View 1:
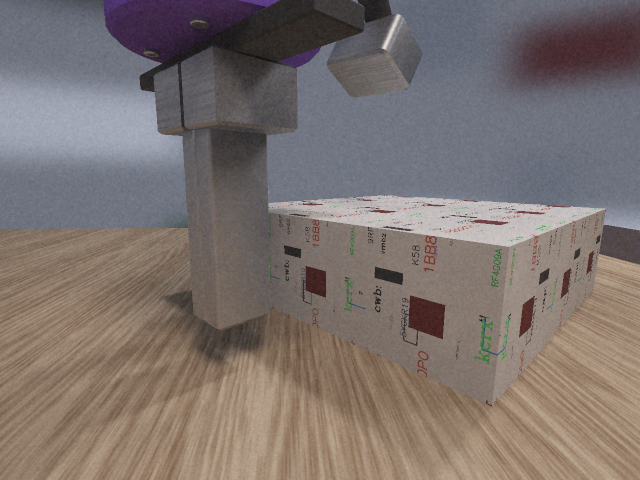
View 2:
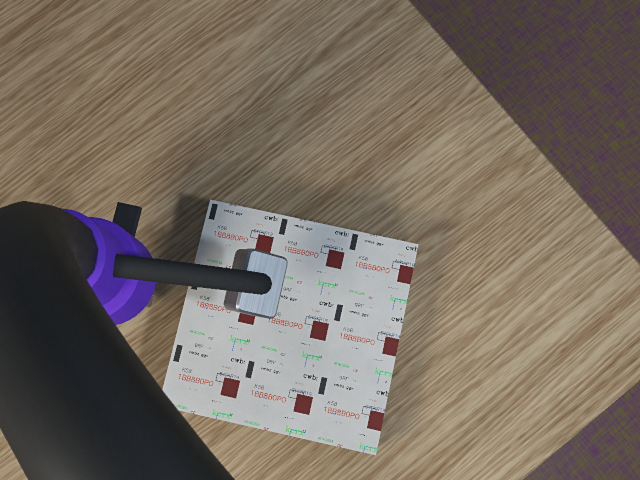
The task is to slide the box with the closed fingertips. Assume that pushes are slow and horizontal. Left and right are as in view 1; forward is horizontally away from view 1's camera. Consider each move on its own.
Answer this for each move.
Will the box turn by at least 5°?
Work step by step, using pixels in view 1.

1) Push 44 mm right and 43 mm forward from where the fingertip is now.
Center of mass: (412, 248)
Path: (232, 316) to (344, 281)
The line of the push goes through the center of mass.
That leaves almost no lever to turn it.
Answer: No

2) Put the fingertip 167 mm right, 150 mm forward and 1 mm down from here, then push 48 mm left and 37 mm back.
Center of mass: (412, 248)
Path: (492, 243) to (447, 253)
Looking along the push, its line passes 3 mm right of the center of mass.
That leaves almost no lever to turn it.
Answer: No

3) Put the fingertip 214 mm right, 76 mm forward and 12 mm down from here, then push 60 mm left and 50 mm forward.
Center of mass: (412, 248)
Path: (631, 286) to (488, 263)
Looking along the push, its line passes 74 mm right of the center of mass.
Pushing on the right turns it counterclockwise.
Answer: Yes

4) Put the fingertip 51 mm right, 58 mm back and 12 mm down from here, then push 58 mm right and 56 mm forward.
Center of mass: (412, 248)
Path: (404, 478) to (525, 351)
Looking along the push, its line passes 77 mm right of the center of mass.
Pushing on the right turns it counterclockwise.
Answer: Yes

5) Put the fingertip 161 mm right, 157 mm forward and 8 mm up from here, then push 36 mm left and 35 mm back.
Center of mass: (412, 248)
Path: (482, 230) to (452, 237)
The line of the push goes through the center of mass.
That leaves almost no lever to turn it.
Answer: No
